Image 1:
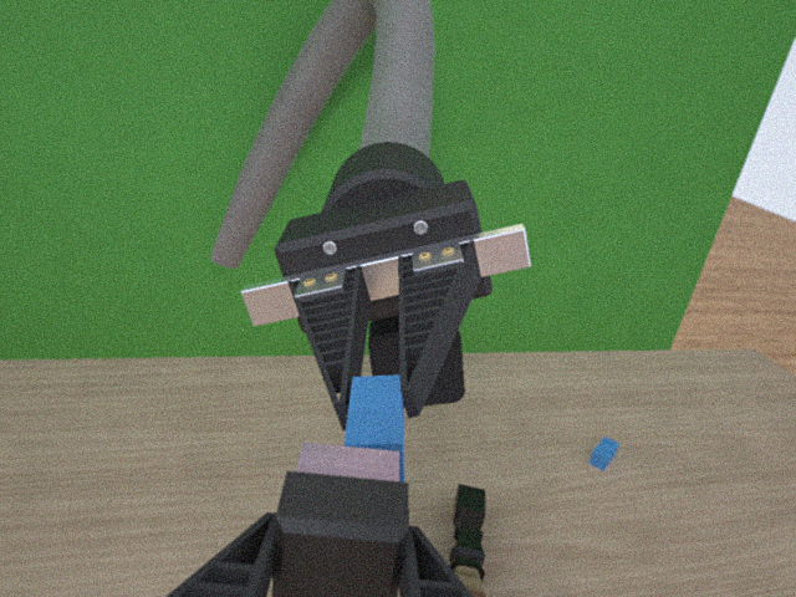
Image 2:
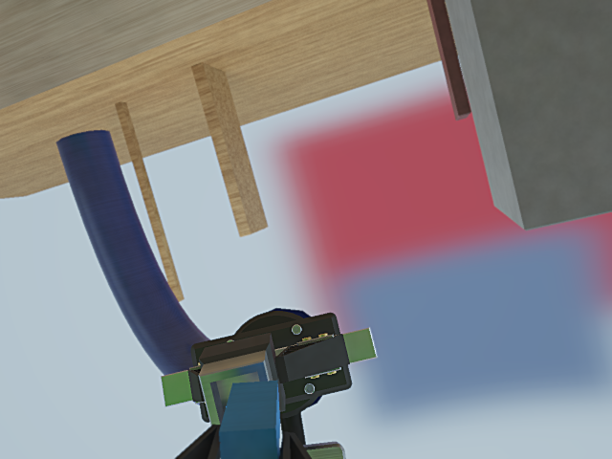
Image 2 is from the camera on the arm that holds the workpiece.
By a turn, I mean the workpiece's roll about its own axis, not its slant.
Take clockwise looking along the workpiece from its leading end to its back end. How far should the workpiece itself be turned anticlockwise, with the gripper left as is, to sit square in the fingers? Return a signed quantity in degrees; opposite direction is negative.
11
